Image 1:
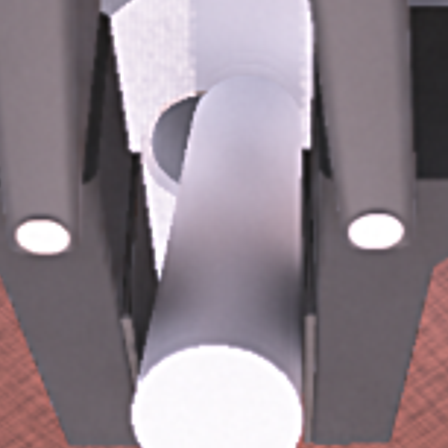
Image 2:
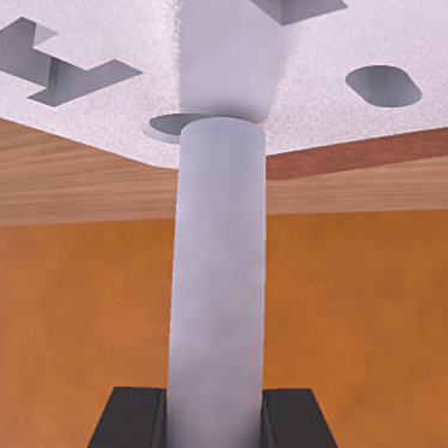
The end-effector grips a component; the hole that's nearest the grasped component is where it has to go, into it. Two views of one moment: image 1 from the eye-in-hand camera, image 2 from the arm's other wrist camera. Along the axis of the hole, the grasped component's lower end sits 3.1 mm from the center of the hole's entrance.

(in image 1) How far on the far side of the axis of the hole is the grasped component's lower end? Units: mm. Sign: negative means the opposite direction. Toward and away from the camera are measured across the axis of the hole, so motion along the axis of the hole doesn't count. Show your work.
Image 1: tip at (247, 127), hole at (204, 148)
Image 2: tip at (223, 136), hole at (189, 130)
Let g be the gap along the axis, d the offset away from image 1's camera, and s the offset to the right in image 1
s ≈ 6.9 mm
In image 1 it looks -4.1 mm out along the axis: 0.47 g + 0.88 d - 0.03 s = -4.1
In image 2 it looks 1.0 mm out along the axis: 0.94 g + 0.33 d + 0.02 s = 1.0
Solving: g = 3.0 mm, d = -6.0 mm
Answer: -6.0

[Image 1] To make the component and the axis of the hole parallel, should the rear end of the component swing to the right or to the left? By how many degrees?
right, 1 degree

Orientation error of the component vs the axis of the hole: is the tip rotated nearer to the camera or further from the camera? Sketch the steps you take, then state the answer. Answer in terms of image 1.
Tip at (247, 127)
50 mm back along its center line: (233, 265)
If it were straight, that would be at (239, 300)
The difference has a component of 33.4 px nearer to the camera
At about 6.33 px/mm, that's 33.4 / 6.33 = 5.3 mm
Its rear end leans asin(5.3 / 50) = 6° that way, so its tip points further from the camera
Answer: further
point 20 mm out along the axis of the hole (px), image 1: (198, 208)
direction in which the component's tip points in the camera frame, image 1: [0.04, -0.49, 0.87]
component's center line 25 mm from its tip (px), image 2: (219, 251)
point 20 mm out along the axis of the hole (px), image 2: (186, 218)
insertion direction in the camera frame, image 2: [0.02, -0.99, 0.13]
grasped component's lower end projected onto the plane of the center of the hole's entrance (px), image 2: (223, 123)
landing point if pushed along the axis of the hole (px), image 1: (248, 119)

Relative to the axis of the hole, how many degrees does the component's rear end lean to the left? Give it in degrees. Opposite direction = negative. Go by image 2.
1

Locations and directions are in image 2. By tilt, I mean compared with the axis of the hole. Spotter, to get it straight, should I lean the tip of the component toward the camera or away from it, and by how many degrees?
Toward the camera, 6°

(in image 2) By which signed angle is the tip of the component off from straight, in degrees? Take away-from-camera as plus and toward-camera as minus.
+6°
